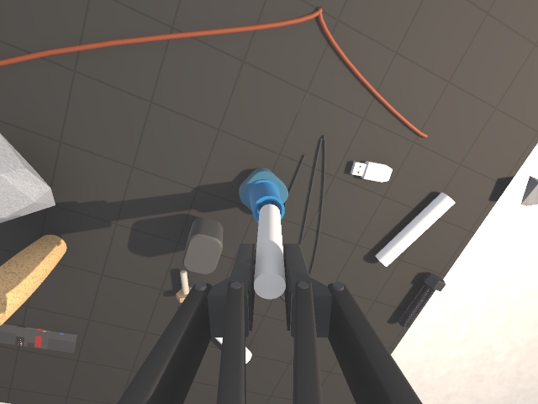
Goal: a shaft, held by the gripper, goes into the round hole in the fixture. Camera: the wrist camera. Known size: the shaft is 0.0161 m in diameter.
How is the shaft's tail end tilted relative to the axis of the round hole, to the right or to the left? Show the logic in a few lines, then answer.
Tip at (269, 213)
50 mm back along its center line: (269, 245)
If it were straight, that would be at (279, 244)
The difference has a component of 9.8 px to the left
At about 1.59 px/mm, that's 9.8 / 1.59 = 6.2 mm
Its tail end leans asin(6.2 / 50) = 7° that way, so its tip points to the right
Final answer: Left

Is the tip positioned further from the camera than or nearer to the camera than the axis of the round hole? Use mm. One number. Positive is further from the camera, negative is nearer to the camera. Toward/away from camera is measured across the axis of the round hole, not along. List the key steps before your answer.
Tip at (269, 213), round hole at (268, 211)
Gap along the axis ≈ 5.4 mm
Pushed straight in, it lands at (268, 211)
Its miss has a component of 0.0 px further from the camera
Scale that way ≈ 1.16 px/mm
Offset = 0.0 / 1.16 = 0.0 mm
Final answer: 0.0

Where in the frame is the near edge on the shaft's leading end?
(266, 204)

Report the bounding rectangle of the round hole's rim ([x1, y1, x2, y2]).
[257, 200, 279, 221]

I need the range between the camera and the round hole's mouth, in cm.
24.7 cm

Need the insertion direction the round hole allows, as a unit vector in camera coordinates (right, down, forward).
[-0.13, -0.37, 0.92]

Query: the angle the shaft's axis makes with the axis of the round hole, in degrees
7
